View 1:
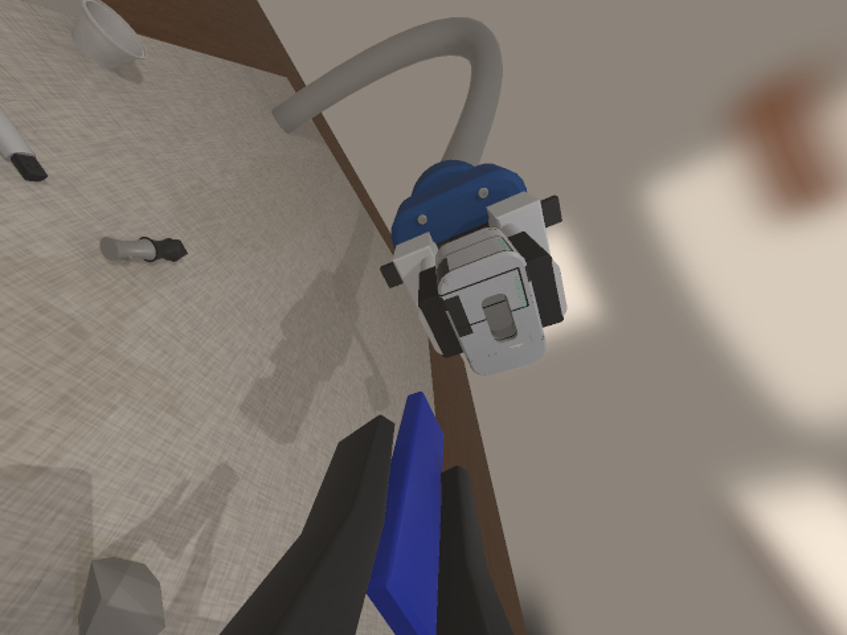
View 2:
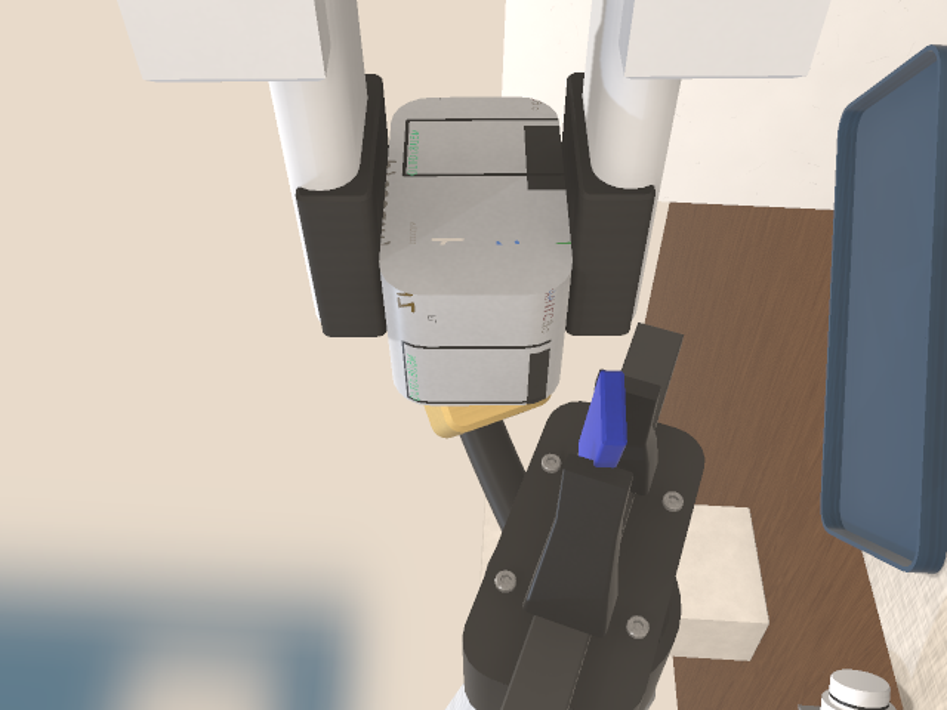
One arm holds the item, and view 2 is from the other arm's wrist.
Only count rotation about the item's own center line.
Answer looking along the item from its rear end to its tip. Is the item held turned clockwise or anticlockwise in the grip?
Clockwise

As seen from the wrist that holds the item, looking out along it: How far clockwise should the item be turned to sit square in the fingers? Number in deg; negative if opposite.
-20

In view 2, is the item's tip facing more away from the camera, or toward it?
Toward

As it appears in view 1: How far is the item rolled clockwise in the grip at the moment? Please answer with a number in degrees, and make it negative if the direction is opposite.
20
